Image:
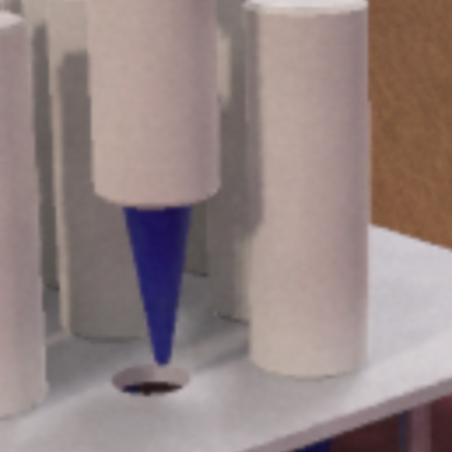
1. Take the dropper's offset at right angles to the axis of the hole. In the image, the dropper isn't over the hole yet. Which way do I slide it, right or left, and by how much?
Left, 2 mm

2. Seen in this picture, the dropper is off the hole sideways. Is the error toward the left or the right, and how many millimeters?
Toward the right, 2 mm

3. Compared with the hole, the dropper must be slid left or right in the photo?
Left

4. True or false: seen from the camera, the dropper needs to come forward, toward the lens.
False
